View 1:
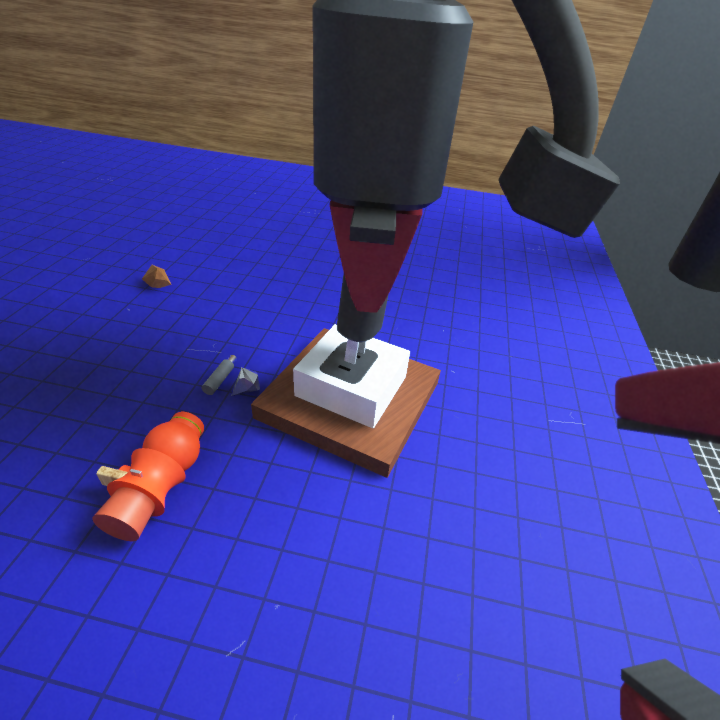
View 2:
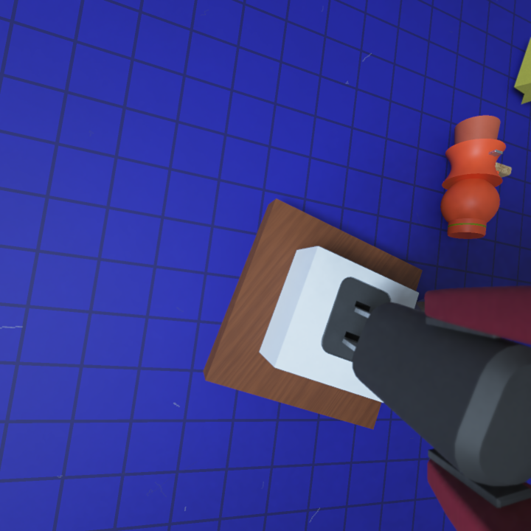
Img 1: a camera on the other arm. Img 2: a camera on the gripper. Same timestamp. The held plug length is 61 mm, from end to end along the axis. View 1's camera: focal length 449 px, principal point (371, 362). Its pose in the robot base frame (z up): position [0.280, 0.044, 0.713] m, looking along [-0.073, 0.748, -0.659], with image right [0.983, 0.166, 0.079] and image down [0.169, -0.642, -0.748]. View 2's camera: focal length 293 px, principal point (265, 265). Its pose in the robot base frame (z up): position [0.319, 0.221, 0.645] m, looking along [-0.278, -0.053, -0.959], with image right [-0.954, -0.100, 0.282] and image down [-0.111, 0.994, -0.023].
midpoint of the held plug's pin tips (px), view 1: (354, 357)
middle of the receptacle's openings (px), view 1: (349, 361)
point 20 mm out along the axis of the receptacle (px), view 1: (351, 334)
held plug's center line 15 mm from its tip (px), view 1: (358, 335)
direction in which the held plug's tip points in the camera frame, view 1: [-0.16, 0.81, 0.57]
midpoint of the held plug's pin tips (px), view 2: (355, 327)
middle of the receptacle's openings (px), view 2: (357, 321)
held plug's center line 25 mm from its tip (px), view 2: (397, 351)
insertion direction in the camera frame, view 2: [-0.28, 0.02, 0.96]
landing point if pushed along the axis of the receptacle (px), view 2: (352, 326)
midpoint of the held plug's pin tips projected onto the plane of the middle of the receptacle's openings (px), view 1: (354, 360)

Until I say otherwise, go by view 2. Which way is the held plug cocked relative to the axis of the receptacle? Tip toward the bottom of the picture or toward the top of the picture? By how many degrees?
up, 7.4°

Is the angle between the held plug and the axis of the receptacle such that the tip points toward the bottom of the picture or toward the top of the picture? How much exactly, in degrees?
up, 7.4°

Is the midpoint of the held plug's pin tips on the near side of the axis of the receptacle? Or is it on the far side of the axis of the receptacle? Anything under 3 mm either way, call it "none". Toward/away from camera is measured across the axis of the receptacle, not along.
none

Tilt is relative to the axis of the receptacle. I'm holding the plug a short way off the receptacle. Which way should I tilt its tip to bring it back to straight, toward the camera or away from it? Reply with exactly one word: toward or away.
toward

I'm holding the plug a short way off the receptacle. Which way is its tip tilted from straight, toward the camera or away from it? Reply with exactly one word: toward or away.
away

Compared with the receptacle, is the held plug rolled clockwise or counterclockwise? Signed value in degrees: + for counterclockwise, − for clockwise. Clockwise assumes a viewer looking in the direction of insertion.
1.2

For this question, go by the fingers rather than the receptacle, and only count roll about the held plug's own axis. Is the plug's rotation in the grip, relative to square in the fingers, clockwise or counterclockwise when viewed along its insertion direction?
Clockwise

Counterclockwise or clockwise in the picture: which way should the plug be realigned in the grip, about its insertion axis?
counterclockwise
